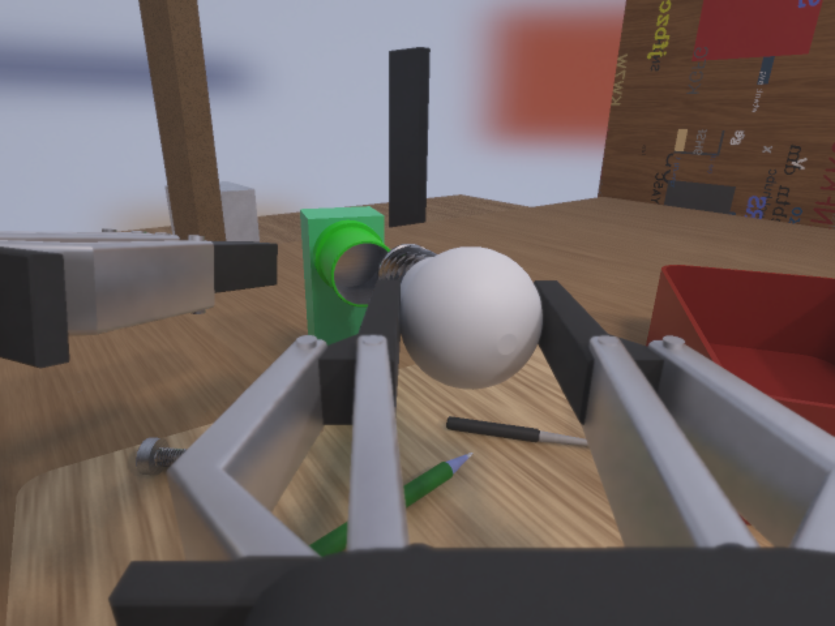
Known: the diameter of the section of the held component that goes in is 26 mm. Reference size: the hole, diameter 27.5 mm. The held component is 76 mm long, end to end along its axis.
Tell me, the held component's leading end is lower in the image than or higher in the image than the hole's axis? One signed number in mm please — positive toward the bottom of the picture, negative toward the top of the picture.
-3.9
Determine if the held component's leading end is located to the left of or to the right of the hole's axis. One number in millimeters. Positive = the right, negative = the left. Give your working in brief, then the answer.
Leading end at x=406, y=273, hole at x=365, y=274
Gap along the axis ≈ 16.7 mm
Pushed straight in, it lands at x=394, y=262
Its miss has a component of 28.7 px to the right
Scale that way ≈ 2.25 px/mm
Offset = 28.7 / 2.25 = 12.8 mm
So: 12.8
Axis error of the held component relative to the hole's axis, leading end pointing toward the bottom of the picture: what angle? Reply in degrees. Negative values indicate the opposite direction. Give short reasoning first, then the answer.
Leading end at x=406, y=273
50 mm back along its center line: x=463, y=313
If it were straight, that would be at x=456, y=317
The difference has a component of 3.0 px toward the top of the picture
At about 2.91 px/mm, that's 3.0 / 2.91 = 1.0 mm
Its tail end leans asin(1.0 / 50) = 1° that way, so its leading end points toward the bottom of the picture
So: 1
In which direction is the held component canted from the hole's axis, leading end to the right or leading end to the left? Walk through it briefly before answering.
Leading end at x=406, y=273
50 mm back along its center line: x=463, y=313
If it were straight, that would be at x=456, y=317
The difference has a component of 6.8 px to the right
At about 2.89 px/mm, that's 6.8 / 2.89 = 2.4 mm
Its tail end leans asin(2.4 / 50) = 3° that way, so its leading end points to the left
So: Left
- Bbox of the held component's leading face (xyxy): [378, 245, 432, 301]
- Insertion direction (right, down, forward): [-0.34, -0.35, 0.87]
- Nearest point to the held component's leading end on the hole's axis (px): x=376, y=286
